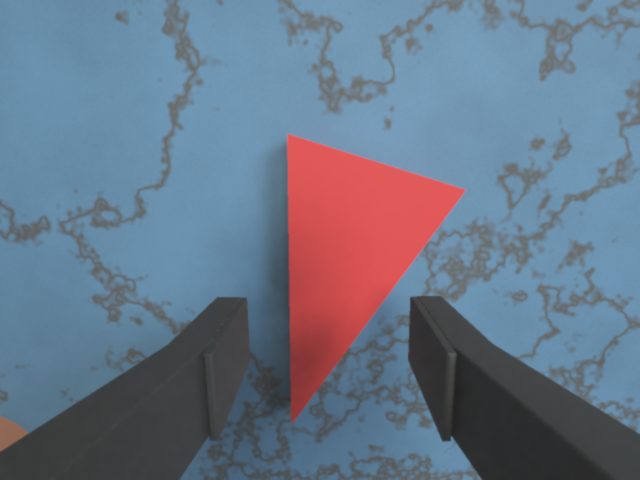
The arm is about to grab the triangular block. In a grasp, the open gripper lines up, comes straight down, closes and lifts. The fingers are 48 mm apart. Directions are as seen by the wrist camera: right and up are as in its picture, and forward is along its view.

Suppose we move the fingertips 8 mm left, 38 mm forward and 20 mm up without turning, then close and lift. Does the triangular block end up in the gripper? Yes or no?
No
